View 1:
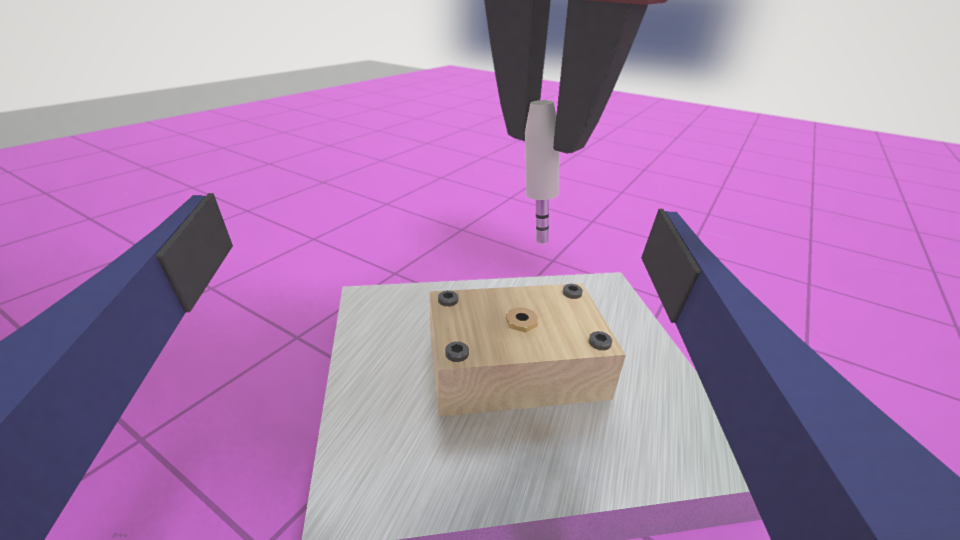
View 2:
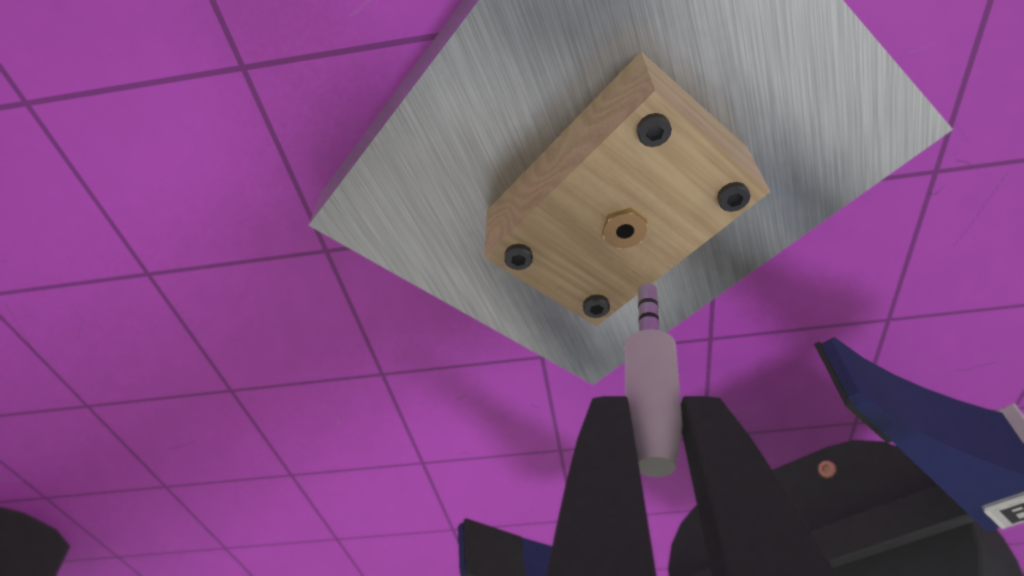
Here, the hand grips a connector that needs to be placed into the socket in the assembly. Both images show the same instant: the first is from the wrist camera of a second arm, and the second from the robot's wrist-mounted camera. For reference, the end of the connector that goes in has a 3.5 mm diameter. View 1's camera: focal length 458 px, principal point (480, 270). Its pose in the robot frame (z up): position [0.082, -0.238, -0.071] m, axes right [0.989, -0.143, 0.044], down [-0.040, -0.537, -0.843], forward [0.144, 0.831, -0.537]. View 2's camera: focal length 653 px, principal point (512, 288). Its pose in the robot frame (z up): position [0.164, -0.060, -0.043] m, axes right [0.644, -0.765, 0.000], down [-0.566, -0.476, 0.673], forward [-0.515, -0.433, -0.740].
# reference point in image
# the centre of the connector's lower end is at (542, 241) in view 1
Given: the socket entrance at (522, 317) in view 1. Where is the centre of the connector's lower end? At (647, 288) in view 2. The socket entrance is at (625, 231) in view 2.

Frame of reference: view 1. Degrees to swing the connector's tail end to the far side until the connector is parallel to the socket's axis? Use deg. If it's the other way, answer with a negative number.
-1

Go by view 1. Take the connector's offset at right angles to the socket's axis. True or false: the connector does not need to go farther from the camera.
True

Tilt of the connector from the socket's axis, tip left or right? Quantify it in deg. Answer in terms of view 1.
7° right

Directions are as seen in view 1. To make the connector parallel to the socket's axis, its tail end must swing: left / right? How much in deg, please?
7° right

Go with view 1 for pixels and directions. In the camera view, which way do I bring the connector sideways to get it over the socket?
To the left
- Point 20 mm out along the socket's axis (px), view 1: (528, 259)
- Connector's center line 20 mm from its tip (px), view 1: (542, 171)
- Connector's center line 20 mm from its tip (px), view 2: (651, 374)
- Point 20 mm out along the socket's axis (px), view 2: (638, 294)
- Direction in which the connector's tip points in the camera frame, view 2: [0.11, -0.70, 0.70]
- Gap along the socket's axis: 2.38 cm
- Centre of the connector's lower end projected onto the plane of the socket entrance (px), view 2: (630, 212)
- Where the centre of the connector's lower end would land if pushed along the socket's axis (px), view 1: (533, 310)
